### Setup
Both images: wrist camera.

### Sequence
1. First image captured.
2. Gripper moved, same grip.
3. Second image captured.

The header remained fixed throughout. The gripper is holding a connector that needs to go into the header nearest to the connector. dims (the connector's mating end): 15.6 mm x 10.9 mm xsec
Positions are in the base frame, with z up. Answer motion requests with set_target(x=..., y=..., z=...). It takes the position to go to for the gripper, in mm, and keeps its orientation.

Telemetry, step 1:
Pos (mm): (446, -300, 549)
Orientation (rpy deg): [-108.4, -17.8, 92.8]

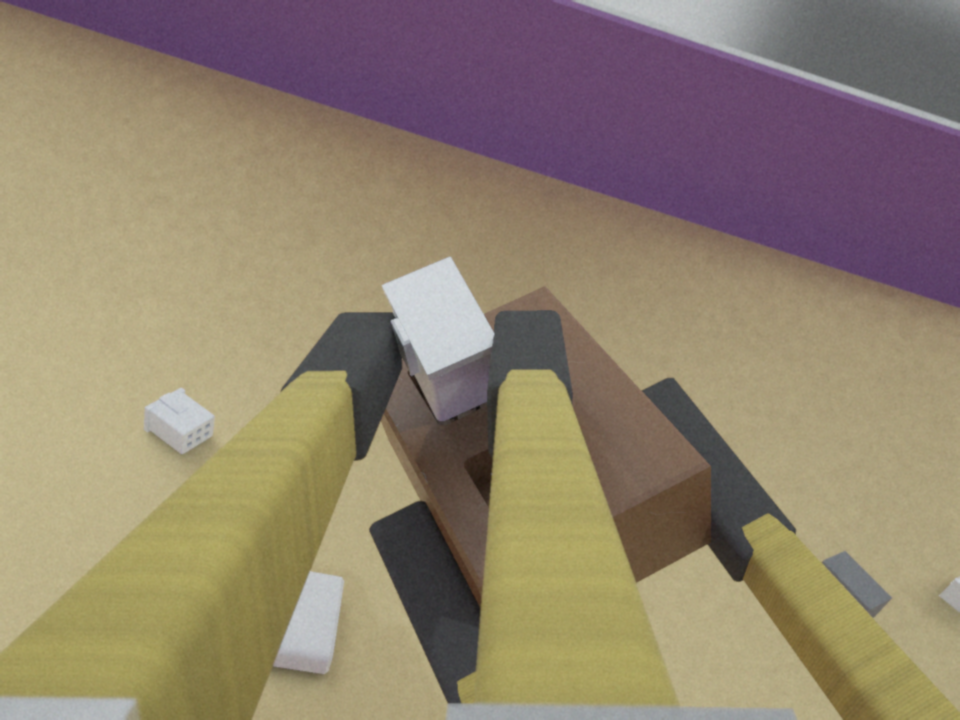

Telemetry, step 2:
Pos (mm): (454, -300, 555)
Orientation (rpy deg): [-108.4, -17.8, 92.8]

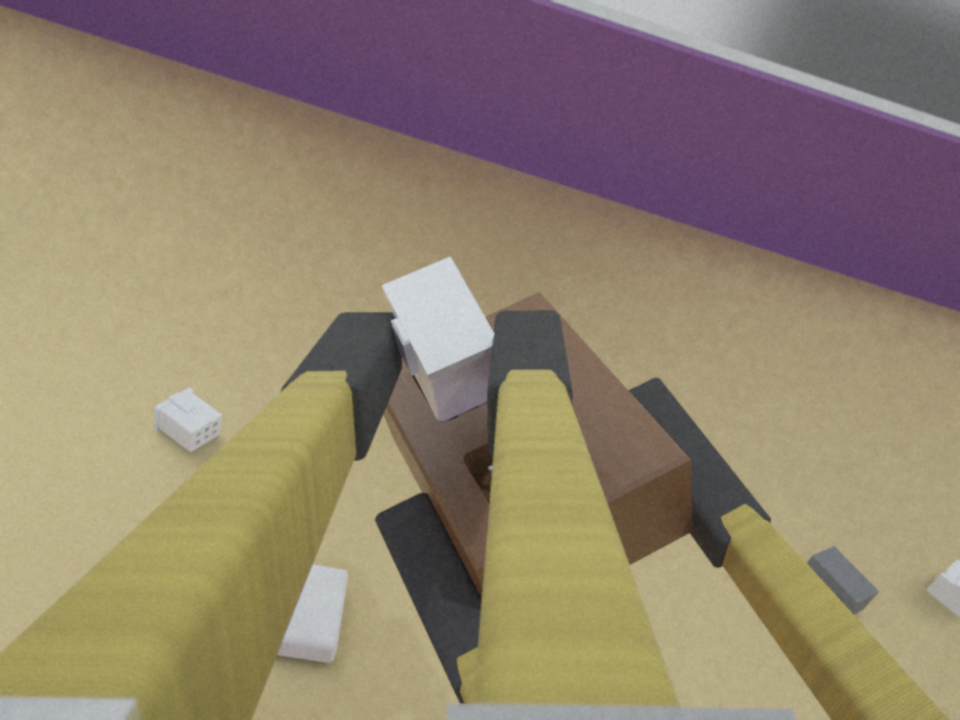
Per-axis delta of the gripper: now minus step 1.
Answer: (8, 0, 6)
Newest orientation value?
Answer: [-108.4, -17.8, 92.8]
